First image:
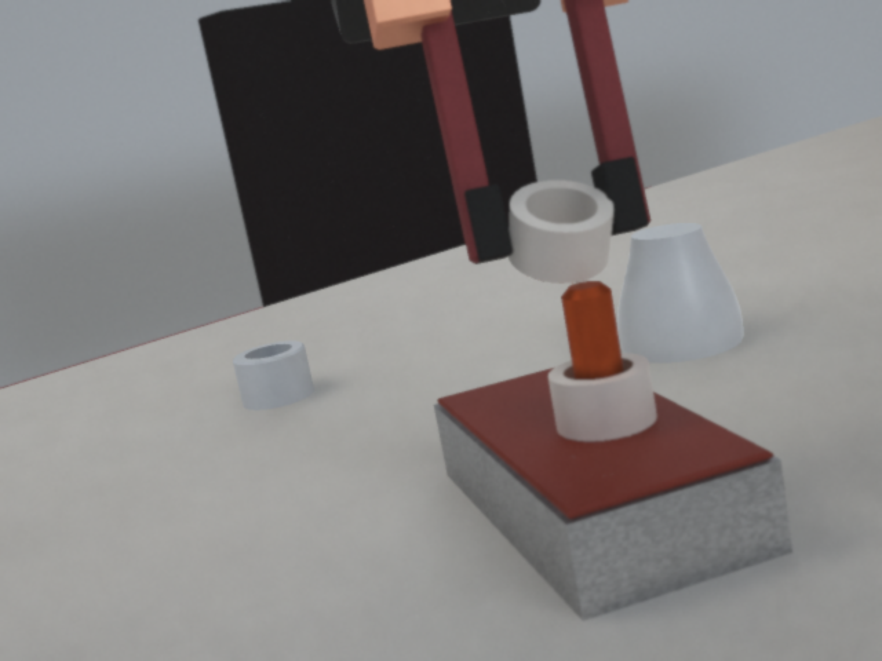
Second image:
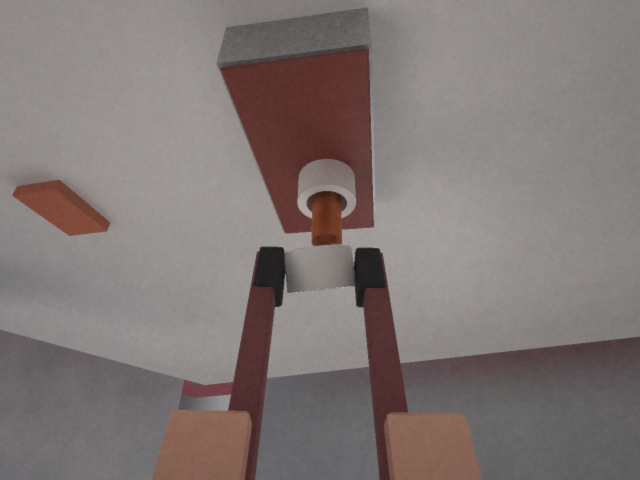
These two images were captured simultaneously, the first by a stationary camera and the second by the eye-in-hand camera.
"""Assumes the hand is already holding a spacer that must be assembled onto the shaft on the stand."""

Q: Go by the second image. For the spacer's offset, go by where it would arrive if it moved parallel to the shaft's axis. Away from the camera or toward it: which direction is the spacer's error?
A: Toward the camera.

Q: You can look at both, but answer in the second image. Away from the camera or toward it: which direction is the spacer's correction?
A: Away from the camera.

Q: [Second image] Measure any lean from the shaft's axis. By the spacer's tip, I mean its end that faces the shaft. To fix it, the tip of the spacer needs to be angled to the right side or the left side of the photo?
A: It needs to be angled to the right side.

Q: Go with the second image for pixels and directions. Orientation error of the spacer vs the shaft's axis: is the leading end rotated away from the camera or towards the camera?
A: towards

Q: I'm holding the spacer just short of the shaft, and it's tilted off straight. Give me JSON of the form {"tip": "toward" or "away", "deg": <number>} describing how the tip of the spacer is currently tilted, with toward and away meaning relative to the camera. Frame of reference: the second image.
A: {"tip": "toward", "deg": 24}

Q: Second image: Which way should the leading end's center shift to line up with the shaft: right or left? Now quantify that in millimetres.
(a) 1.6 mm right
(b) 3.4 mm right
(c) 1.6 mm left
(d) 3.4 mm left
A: b

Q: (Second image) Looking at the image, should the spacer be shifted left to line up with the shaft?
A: No

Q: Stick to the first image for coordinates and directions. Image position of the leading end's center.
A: x=557, y=256

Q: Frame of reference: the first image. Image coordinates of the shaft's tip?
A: x=584, y=285

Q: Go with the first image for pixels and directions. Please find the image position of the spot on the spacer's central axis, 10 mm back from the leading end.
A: x=560, y=220

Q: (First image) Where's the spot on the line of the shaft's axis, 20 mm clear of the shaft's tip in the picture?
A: x=571, y=202

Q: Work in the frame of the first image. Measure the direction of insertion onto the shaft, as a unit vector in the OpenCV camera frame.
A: [0.18, 0.96, 0.23]

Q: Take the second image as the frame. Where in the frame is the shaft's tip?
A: x=326, y=246

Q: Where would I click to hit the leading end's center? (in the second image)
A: x=317, y=250

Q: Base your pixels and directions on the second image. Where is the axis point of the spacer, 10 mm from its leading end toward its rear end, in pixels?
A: x=320, y=278

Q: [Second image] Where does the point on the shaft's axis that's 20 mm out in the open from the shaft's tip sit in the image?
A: x=326, y=294

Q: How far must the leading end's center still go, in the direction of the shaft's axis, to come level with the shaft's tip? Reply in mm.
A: 6.5 mm

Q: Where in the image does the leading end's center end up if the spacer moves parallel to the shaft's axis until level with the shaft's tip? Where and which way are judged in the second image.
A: x=317, y=234

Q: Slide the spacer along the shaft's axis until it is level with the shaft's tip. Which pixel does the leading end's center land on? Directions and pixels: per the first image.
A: x=562, y=282
